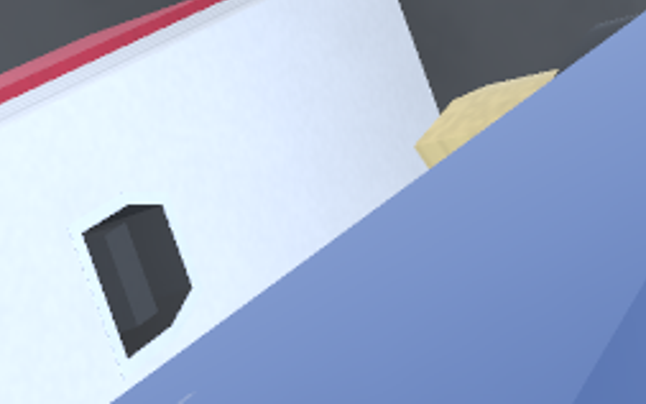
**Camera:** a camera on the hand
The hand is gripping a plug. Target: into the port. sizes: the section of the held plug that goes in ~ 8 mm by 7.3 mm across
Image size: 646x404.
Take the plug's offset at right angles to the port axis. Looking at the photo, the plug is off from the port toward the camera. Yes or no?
No

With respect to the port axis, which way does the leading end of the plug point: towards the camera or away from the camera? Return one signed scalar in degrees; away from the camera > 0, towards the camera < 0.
18

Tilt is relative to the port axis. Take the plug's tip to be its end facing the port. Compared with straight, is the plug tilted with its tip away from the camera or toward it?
It's tilted with its tip away from the camera.

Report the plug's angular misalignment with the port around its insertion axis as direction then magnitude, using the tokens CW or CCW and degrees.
CCW 17

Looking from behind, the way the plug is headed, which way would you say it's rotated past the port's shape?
Counterclockwise.

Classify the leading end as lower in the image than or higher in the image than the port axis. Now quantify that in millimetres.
higher, 0.2 mm
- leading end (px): (476, 156)
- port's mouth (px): (142, 270)
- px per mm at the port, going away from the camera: 10.6
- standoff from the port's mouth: 24.6 mm
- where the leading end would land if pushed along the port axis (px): (149, 264)
